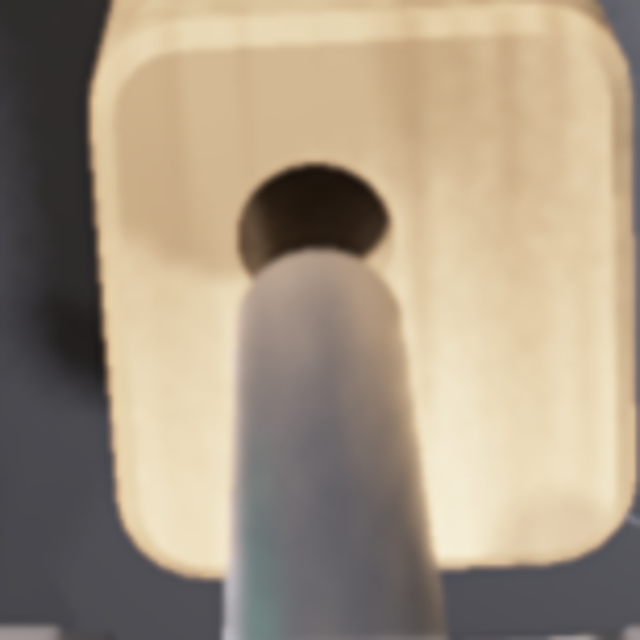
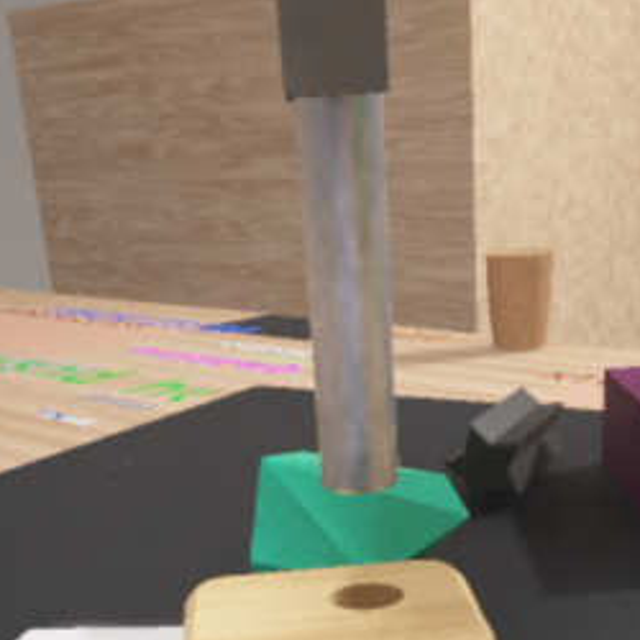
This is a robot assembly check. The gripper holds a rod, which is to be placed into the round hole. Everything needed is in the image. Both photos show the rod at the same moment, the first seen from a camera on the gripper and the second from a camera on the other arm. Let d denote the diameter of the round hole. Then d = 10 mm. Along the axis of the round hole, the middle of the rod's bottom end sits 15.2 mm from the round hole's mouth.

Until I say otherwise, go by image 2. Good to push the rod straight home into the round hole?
Yes. It's lined up and straight, so guide it straight in.
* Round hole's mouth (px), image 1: (315, 237)
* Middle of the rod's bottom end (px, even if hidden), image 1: (318, 327)
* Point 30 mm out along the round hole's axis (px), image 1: (323, 436)
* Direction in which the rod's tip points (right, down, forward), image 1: [-0.01, -0.28, 0.96]
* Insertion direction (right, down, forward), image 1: [0.00, -0.29, 0.96]
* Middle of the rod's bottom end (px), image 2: (360, 483)
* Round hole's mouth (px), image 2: (366, 596)
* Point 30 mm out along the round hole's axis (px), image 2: (352, 363)
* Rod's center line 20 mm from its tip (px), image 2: (350, 319)
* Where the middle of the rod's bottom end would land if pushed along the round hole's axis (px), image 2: (367, 596)
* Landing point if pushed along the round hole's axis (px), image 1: (315, 237)
